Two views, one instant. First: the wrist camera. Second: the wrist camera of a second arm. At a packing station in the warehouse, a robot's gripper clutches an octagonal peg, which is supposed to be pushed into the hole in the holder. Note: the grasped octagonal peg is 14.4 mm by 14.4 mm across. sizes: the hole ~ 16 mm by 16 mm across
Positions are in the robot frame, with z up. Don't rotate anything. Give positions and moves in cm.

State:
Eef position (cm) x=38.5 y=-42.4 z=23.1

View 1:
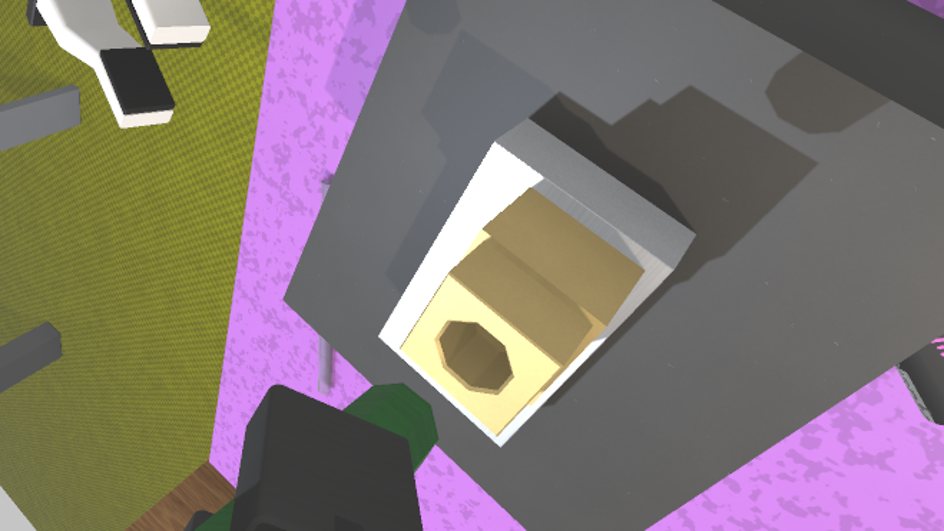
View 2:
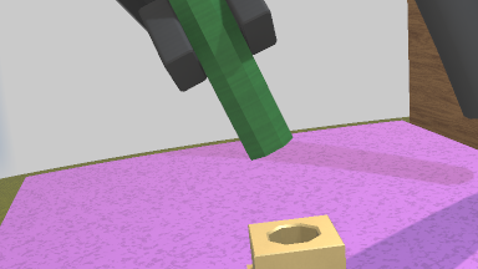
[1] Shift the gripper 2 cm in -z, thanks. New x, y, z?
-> x=38.5 y=-42.4 z=21.1
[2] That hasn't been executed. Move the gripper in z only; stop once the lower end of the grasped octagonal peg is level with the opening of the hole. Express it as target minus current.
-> x=0.0 y=0.0 z=-3.0
